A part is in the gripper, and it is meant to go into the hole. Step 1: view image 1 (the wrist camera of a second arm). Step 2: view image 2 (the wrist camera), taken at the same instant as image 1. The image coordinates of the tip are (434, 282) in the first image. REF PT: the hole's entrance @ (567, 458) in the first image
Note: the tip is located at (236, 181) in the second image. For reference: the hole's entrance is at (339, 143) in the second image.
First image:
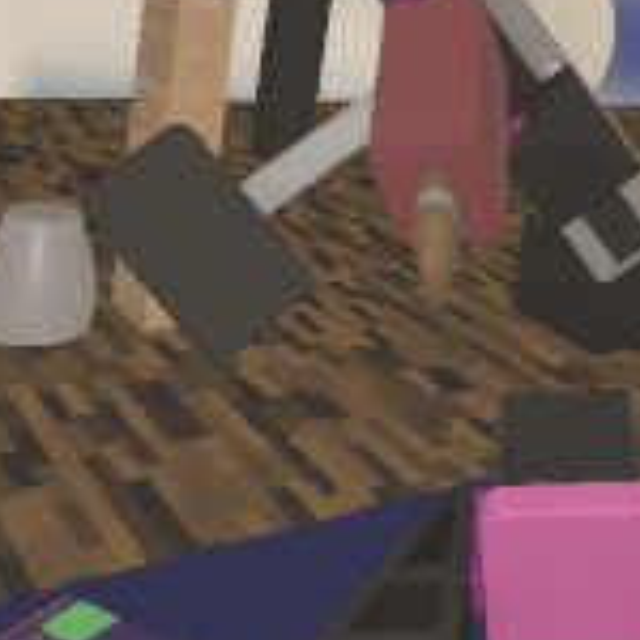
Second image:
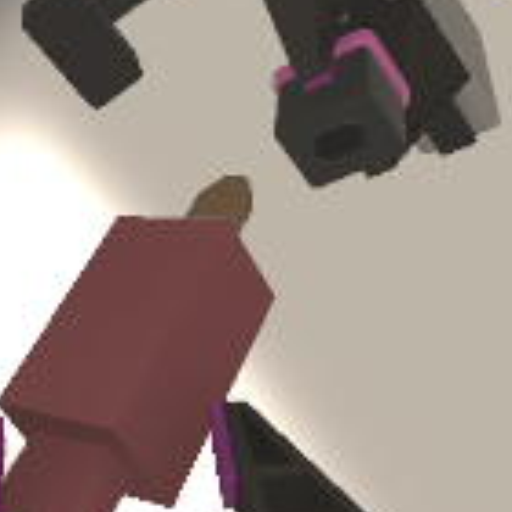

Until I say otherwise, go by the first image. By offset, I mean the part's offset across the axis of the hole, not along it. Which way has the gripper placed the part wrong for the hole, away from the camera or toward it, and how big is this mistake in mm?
Toward the camera, 7.3 mm.

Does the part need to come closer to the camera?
No.

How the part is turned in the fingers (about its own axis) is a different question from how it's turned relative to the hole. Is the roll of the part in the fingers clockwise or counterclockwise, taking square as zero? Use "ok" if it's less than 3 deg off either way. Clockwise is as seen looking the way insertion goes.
Counterclockwise

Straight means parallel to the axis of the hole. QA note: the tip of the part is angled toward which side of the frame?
Right

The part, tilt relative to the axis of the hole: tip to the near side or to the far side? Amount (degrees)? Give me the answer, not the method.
Far side, 21.5 deg

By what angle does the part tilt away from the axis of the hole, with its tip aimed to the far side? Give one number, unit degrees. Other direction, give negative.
21.5
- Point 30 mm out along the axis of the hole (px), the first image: (562, 329)
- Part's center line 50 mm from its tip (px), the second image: (102, 416)
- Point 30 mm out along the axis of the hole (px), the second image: (338, 238)
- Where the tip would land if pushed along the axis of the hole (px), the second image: (250, 91)
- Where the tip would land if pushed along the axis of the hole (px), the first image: (415, 406)

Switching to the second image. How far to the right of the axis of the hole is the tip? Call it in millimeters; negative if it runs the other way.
-19.0

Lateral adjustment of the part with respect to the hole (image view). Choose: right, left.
Right

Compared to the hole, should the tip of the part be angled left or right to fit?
Left.

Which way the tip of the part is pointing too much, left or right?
It points too much to the right.
